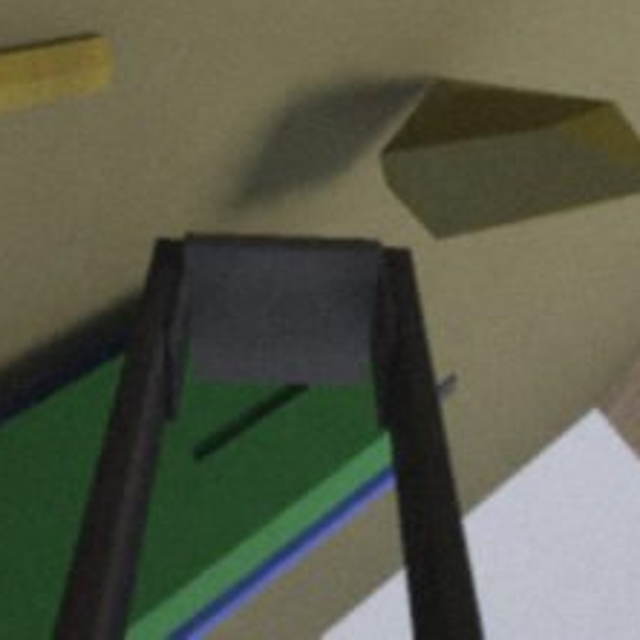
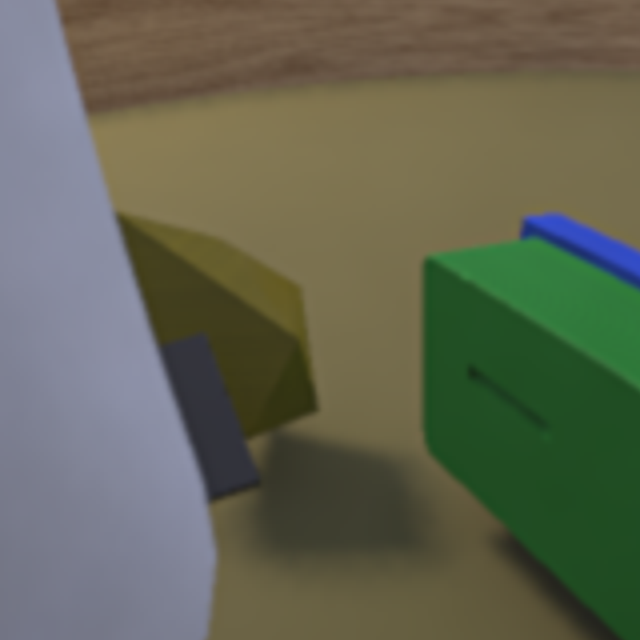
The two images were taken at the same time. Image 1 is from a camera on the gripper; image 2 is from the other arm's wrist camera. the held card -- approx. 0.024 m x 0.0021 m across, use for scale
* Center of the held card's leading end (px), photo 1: (279, 376)
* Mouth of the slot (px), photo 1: (251, 416)
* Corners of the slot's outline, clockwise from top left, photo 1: (189, 448), (301, 372), (309, 386), (196, 463)
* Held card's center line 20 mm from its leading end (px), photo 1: (281, 298)
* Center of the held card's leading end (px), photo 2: (231, 406)
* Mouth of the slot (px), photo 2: (506, 400)
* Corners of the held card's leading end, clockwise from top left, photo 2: (204, 332), (261, 479), (261, 486), (205, 340)
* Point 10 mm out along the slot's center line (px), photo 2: (449, 414)
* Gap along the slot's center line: 43.6 mm
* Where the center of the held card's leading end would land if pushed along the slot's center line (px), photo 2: (510, 340)
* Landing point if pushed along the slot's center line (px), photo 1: (277, 473)
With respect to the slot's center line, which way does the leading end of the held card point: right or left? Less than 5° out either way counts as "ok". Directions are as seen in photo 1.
ok
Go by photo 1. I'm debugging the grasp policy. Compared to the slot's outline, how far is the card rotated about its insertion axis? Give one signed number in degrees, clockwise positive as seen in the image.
34°
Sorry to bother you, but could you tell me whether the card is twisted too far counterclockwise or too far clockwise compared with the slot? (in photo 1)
Clockwise
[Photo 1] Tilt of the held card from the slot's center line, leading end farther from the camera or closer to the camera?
Closer
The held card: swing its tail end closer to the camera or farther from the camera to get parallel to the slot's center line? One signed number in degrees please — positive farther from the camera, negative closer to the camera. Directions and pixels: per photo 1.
-6
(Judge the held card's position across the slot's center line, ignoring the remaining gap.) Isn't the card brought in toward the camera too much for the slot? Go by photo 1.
Yes
